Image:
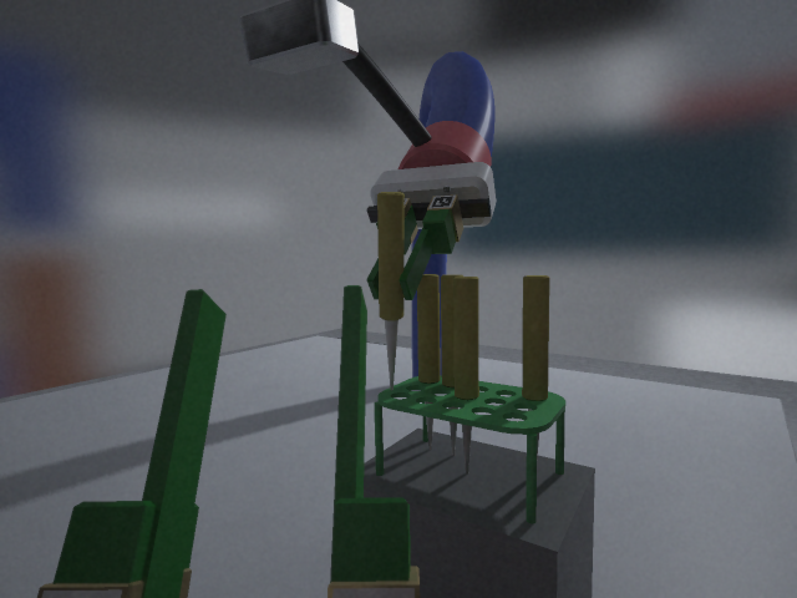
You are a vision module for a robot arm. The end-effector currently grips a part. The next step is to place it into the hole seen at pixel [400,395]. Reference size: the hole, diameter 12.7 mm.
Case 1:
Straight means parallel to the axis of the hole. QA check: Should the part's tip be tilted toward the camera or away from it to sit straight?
The tip should be tilted 12° toward the camera.
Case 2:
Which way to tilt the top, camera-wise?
Away from the camera.
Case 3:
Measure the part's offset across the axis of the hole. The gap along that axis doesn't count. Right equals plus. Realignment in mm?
5 mm
